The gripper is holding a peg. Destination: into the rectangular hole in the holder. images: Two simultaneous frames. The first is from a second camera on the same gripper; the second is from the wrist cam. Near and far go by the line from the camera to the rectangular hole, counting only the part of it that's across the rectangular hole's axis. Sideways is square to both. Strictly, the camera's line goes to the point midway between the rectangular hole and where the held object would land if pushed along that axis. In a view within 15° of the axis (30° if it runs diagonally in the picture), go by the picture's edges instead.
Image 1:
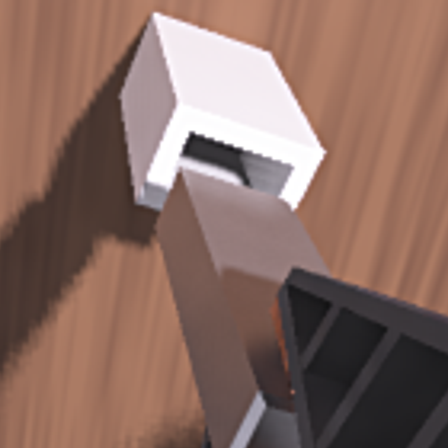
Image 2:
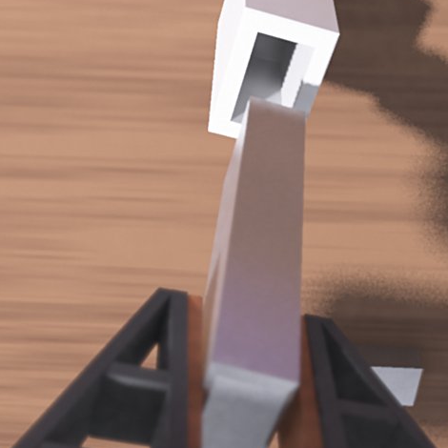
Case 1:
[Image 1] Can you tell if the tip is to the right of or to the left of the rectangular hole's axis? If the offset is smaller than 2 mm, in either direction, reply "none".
left
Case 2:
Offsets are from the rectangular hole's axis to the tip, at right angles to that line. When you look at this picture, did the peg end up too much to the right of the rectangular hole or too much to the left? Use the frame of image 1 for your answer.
left
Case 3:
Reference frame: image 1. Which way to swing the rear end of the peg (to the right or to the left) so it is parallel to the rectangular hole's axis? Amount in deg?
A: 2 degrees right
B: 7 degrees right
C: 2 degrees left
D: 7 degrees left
C
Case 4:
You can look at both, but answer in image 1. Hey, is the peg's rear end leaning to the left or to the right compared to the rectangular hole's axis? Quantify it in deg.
2 degrees right
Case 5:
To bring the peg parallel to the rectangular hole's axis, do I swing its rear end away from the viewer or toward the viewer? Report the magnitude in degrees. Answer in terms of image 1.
3 degrees away
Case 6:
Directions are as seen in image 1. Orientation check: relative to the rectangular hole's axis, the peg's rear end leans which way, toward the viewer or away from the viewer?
toward
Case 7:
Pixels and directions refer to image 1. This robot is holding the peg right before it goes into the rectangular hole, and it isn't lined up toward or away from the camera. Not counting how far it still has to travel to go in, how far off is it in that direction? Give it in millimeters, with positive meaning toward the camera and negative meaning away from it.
+2.5 mm
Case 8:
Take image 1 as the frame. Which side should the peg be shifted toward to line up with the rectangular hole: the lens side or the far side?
the far side
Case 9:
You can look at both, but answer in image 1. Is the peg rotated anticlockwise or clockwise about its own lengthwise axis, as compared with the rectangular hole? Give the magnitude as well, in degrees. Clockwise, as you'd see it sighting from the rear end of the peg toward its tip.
1 degree anticlockwise
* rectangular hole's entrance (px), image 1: (228, 179)
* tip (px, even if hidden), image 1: (220, 211)
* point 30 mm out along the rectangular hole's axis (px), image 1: (259, 271)
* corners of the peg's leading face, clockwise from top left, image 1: (182, 171), (278, 201), (256, 249), (162, 220)
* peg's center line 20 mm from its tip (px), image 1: (244, 270)
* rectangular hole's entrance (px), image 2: (271, 85)
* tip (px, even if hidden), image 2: (263, 145)
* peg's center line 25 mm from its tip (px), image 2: (254, 232)
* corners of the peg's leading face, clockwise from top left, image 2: (254, 99), (299, 112), (272, 187), (230, 175)
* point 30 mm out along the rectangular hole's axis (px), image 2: (273, 177)
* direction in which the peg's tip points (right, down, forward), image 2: [0.10, -0.64, 0.76]
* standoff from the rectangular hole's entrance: 14.7 mm
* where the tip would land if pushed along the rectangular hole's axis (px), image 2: (263, 103)
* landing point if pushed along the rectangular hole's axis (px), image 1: (207, 170)
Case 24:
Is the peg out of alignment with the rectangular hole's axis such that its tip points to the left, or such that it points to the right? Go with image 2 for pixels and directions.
right
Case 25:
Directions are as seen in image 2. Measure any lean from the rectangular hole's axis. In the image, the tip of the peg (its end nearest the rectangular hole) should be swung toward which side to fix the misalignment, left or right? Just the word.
left
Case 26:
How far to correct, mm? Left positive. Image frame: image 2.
-1.4 mm
